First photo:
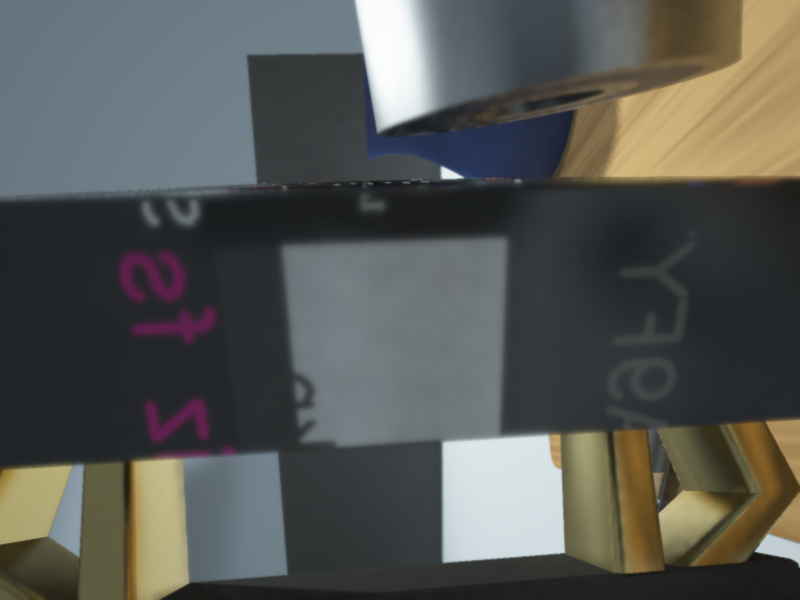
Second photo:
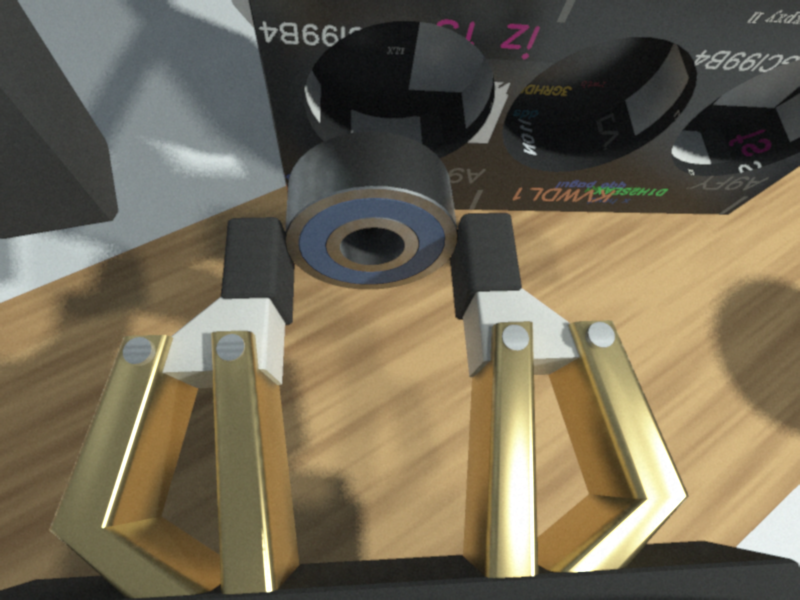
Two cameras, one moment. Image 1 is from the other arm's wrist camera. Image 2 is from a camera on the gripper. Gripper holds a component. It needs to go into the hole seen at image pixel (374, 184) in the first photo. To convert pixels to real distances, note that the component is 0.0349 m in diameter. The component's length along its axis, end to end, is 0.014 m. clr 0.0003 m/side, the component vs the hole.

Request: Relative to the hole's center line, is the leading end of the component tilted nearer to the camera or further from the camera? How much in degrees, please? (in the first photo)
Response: 1 degree further

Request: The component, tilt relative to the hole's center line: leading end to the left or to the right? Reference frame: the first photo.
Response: right

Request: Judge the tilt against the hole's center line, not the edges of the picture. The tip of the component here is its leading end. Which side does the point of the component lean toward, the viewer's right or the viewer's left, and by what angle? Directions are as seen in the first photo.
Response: The viewer's right, 8°

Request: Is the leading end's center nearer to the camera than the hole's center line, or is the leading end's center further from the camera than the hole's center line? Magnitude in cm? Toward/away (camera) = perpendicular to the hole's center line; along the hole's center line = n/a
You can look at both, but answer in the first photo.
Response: 0.2 cm nearer

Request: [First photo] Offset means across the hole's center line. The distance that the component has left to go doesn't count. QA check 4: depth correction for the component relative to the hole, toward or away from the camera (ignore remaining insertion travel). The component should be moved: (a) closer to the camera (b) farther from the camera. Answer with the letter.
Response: b

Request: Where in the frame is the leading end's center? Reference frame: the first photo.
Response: [537, 105]

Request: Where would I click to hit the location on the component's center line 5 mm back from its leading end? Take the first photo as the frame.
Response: [533, 54]

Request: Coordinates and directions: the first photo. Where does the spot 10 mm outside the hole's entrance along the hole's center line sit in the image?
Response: [371, 94]

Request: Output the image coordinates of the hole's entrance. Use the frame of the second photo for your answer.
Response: [399, 107]

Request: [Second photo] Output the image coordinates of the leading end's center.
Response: [370, 195]

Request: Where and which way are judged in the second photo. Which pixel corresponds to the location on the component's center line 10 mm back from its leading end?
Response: [372, 232]

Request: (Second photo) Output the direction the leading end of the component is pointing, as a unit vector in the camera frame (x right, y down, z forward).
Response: [-0.06, -0.88, 0.48]

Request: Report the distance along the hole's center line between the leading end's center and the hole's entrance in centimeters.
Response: 0.8 cm

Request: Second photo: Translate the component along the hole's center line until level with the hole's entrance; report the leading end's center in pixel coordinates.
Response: [369, 166]

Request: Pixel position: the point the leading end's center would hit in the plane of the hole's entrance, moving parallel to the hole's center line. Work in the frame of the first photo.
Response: [534, 180]
